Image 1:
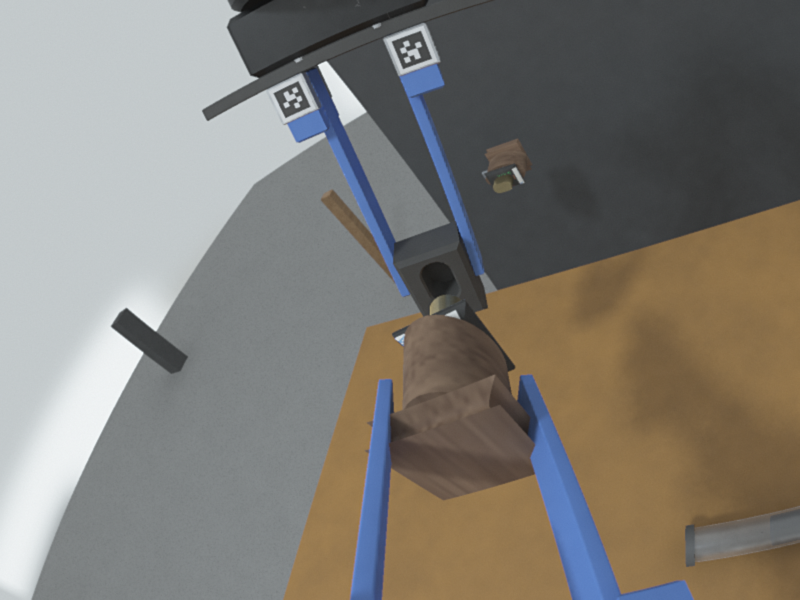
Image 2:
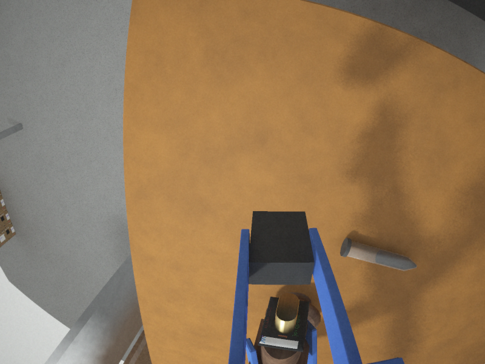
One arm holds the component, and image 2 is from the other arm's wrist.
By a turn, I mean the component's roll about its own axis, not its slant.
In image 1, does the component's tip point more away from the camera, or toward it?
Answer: away
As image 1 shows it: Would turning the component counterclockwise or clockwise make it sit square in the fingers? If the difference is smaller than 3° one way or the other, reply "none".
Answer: clockwise
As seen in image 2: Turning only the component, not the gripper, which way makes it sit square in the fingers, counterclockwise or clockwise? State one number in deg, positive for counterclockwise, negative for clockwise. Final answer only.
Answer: 32
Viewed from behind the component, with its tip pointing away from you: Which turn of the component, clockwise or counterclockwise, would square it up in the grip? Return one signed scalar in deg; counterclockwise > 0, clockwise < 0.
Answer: -32
